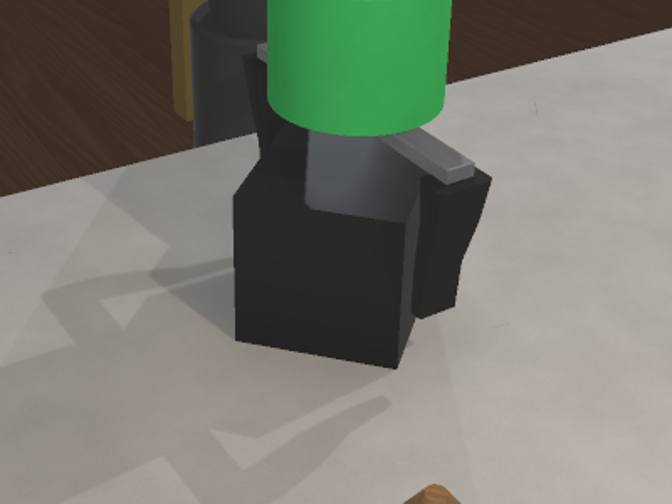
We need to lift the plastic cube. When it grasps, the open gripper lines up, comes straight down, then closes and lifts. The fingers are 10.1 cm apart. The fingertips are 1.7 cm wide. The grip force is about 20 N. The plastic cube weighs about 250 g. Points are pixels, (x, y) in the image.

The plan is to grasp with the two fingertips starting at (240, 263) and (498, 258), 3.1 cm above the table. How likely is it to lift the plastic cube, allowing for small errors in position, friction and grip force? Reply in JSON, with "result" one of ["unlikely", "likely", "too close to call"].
{"result": "too close to call"}
